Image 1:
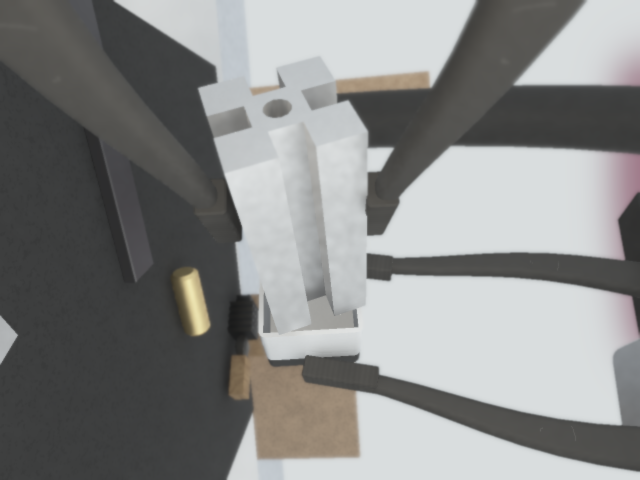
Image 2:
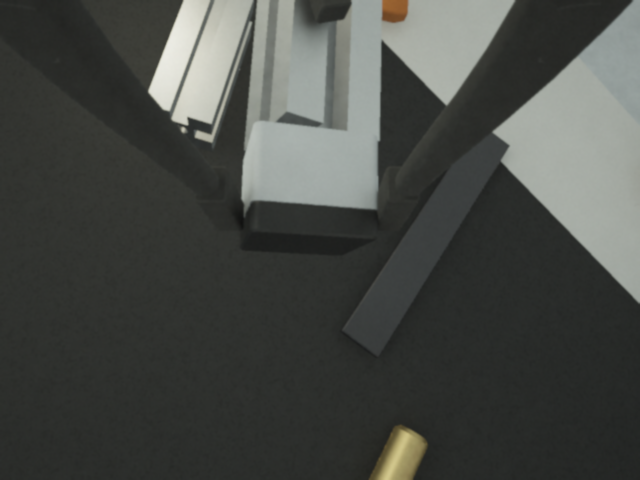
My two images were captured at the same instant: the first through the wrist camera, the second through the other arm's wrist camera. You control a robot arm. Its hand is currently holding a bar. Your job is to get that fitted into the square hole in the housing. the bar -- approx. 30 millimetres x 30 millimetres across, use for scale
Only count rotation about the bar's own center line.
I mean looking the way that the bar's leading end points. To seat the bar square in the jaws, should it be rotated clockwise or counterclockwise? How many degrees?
clockwise, 16°
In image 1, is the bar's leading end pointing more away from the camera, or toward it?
away
